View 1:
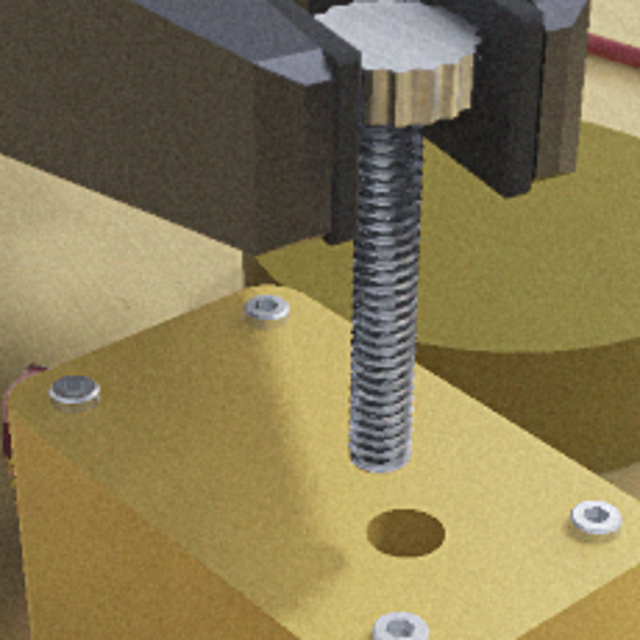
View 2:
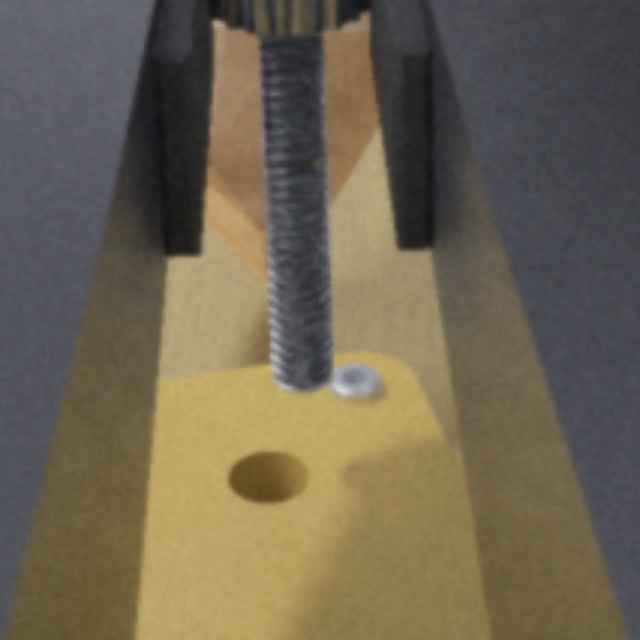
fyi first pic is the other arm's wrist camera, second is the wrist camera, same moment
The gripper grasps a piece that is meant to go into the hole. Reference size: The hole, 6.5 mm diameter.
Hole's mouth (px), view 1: x=405, y=533
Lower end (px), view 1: x=379, y=457
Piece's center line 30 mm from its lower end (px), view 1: x=390, y=105
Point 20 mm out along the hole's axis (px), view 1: x=414, y=323
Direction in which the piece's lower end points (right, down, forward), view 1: [-0.05, 0.82, 0.57]
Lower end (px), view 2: x=303, y=376
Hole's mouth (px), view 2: x=268, y=476
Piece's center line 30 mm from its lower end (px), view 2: x=290, y=20
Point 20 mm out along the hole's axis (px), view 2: x=259, y=253
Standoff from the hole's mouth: 8.8 mm
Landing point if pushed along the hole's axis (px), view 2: x=306, y=472
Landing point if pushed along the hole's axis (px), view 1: x=376, y=546
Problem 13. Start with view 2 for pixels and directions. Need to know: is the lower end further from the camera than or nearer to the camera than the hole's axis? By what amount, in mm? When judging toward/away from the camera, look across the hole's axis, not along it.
Further, 0.3 mm
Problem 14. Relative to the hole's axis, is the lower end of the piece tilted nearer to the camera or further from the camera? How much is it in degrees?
0°
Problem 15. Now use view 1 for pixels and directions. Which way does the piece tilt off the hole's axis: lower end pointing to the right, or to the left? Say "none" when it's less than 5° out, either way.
none
